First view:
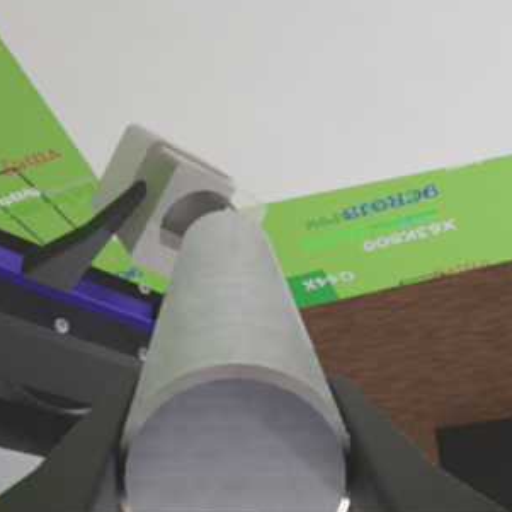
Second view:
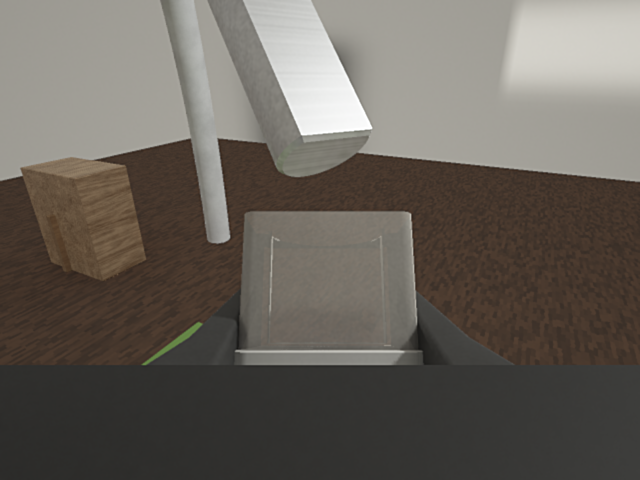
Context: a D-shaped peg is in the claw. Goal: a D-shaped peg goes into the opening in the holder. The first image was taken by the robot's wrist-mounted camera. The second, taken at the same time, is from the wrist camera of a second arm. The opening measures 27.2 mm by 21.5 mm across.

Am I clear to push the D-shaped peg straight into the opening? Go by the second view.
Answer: No. Swing the D-shaped peg's rear end 22° right and 3° farther from the camera, pivoting on its leading end. Turn it 29° clockwise, as seen from its rear end. Then slide it straight in.
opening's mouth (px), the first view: (201, 233)
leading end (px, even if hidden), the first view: (225, 256)
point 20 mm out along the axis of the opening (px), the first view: (223, 254)
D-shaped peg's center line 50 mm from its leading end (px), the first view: (227, 304)
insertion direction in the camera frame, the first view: [-0.36, -0.38, 0.85]
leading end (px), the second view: (326, 152)
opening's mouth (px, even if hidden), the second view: (326, 233)
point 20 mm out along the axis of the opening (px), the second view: (326, 158)
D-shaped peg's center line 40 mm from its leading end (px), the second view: (270, 28)
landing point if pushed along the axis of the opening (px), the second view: (326, 233)
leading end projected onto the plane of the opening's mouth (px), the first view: (201, 233)
